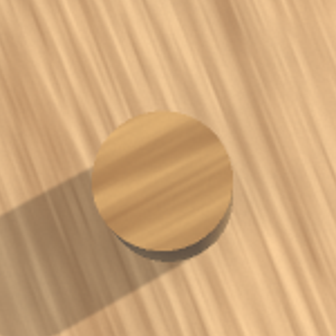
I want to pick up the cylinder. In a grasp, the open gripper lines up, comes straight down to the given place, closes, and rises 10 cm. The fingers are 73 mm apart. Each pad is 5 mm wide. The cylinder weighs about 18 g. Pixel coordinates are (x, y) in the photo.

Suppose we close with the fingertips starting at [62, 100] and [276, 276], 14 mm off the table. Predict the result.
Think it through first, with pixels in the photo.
Way in: clear.
The fingers overlap it by 17 mm from their tips.
Width at the pads: 34 mm
Once gripped, the pads press on it head-on.
Weight: about 18 g
Center of mass: [165, 189], 1 mm horizontally from the middle of where it's gripped
The pads can hold that.
Answer: It's held firmly, and lifts cleanly.
